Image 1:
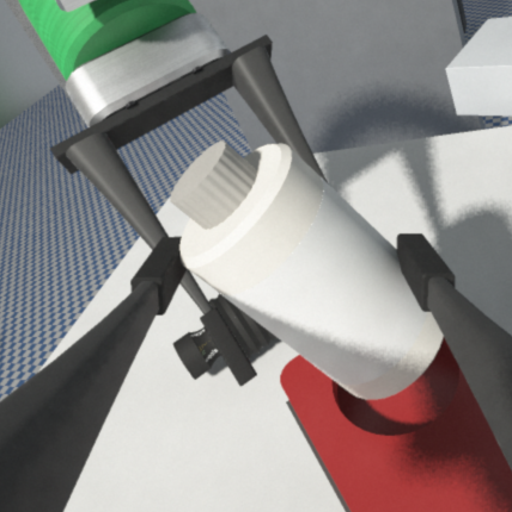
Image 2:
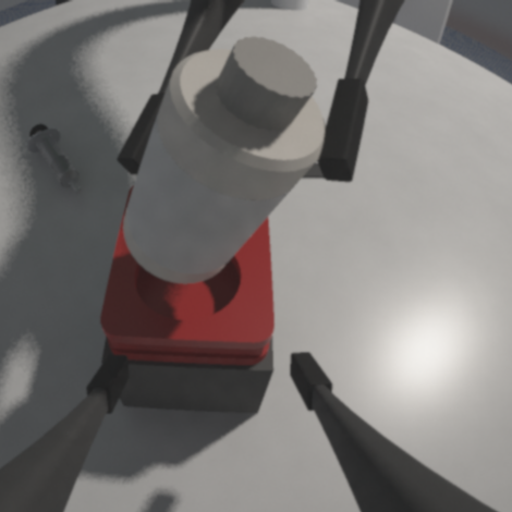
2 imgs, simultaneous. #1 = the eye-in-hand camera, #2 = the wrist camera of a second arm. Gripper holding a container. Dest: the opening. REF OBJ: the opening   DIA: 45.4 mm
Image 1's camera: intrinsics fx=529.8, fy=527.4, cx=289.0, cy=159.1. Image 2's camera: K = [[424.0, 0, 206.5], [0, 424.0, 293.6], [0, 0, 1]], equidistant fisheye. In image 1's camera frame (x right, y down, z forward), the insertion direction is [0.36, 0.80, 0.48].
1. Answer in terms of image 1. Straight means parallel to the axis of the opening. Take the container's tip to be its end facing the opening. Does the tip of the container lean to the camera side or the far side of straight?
It leans to the camera side, by 6°.
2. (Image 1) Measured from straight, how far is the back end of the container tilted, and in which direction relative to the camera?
6°, away from the camera
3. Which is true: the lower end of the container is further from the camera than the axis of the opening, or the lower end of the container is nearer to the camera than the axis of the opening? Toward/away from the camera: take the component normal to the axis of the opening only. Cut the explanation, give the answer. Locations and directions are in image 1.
Nearer
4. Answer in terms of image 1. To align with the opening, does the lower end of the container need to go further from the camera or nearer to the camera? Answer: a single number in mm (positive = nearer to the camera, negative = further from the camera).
-3.1
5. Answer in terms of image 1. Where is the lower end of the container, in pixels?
[391, 336]
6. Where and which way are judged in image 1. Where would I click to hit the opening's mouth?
[393, 372]
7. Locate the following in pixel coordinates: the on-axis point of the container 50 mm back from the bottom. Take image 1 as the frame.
[287, 248]
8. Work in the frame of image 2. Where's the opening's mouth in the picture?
[187, 273]
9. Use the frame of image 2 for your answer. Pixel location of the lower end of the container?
[178, 233]
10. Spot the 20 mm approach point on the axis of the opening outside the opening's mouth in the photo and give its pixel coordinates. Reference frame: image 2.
[186, 242]
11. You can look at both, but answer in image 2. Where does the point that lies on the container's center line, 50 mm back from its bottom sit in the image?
[223, 154]
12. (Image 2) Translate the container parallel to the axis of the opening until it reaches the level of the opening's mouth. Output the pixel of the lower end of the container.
[180, 265]
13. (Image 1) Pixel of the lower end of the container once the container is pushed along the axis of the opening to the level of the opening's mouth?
[407, 375]
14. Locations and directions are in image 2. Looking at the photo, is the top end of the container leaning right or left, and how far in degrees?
Right, 17°
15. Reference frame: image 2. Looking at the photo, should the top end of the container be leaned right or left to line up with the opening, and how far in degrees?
Left, 17°
